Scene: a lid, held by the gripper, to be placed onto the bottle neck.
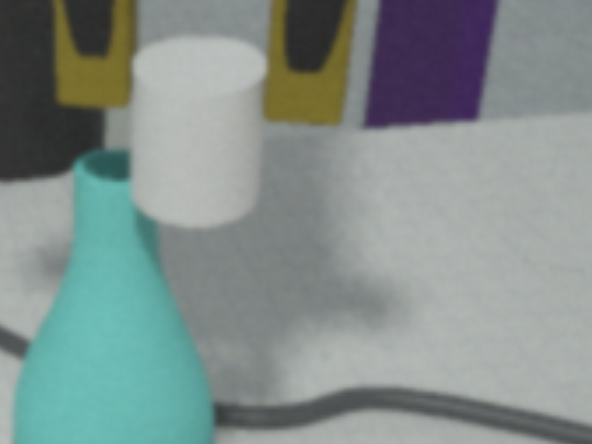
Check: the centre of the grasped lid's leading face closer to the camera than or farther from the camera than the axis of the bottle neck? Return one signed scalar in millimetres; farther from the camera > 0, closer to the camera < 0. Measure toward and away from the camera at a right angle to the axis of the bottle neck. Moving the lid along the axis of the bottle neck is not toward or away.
-11
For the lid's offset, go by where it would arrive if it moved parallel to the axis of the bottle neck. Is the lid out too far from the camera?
No
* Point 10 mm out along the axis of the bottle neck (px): (118, 108)
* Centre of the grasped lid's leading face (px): (193, 193)
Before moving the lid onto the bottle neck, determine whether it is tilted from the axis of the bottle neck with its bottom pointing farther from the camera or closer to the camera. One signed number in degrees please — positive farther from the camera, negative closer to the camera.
5.7
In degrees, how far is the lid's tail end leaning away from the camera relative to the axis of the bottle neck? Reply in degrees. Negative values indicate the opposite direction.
-5.7
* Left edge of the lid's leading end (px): (131, 192)
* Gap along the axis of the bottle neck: 1 mm
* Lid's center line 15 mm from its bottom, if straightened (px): (198, 101)
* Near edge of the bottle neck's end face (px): (115, 184)
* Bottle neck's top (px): (117, 165)
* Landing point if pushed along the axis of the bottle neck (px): (193, 200)
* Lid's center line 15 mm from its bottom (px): (197, 106)
